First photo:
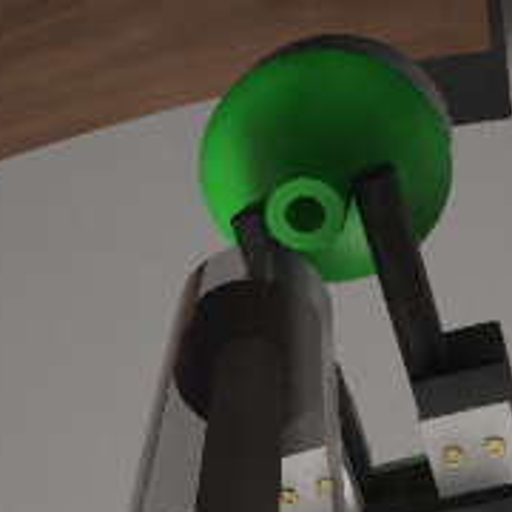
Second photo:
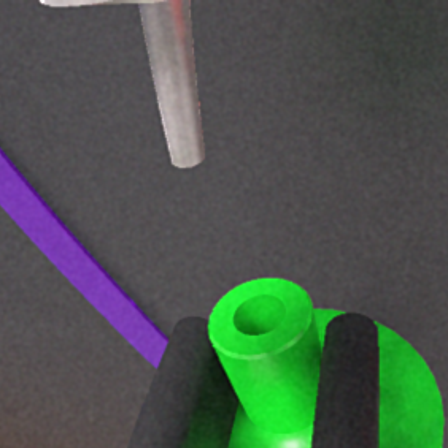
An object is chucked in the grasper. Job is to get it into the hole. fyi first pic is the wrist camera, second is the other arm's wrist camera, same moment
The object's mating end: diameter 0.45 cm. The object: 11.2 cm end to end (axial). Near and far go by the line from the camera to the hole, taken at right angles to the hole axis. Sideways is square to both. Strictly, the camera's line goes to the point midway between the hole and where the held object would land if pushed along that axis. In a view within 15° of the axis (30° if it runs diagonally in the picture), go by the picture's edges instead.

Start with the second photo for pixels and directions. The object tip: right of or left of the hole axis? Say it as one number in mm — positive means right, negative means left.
-2.0
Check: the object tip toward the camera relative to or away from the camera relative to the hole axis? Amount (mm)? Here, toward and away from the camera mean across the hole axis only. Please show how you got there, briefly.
The second photo: tip at (188, 158), hole at (259, 314)
The first photo: tip at (260, 258), hole at (305, 214)
Let g be the gap along the axis, d the offset away from the second photo's camera, and s the offset to the right in the second photo
s ≈ -2.0 mm
In the second photo it looks 18.4 mm out along the axis: 0.7 g + 0.72 d + 0.01 s = 18.4
In the first photo it looks -3.8 mm across the axis (right is positive): -0.89 d + 0.46 s = -3.8
Solving: g = 23.0 mm, d = 3.2 mm
Answer: Away, 3.2 mm
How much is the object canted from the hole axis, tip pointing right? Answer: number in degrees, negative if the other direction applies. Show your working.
Tip at (188, 158)
10 mm back along its center line: (174, 74)
If it were straight, that would be at (163, 74)
The difference has a component of 11.2 px right
At about 10.64 px/mm, that's 11.2 / 10.64 = 1.1 mm
Its tail end leans asin(1.1 / 10) = 6° that way, so its tip points left
Answer: -6
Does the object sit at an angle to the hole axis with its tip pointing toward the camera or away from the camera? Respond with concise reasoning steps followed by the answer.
Tip at (188, 158)
10 mm back along its center line: (174, 74)
If it were straight, that would be at (163, 74)
The difference has a component of 2.4 px toward the camera
At about 3.14 px/mm, that's 2.4 / 3.14 = 0.8 mm
Its tail end leans asin(0.8 / 10) = 5° that way, so its tip points away from the camera
Answer: Away
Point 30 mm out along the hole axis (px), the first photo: (277, 282)
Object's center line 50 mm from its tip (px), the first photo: (244, 426)
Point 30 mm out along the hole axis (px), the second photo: (194, 106)
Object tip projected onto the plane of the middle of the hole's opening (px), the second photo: (238, 303)
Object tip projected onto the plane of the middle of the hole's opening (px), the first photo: (283, 208)
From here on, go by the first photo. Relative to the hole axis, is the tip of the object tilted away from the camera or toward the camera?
Away
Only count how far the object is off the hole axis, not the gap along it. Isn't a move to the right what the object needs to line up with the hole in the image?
Yes
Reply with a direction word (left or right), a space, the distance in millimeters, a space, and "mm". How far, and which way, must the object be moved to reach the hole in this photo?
right 3.8 mm
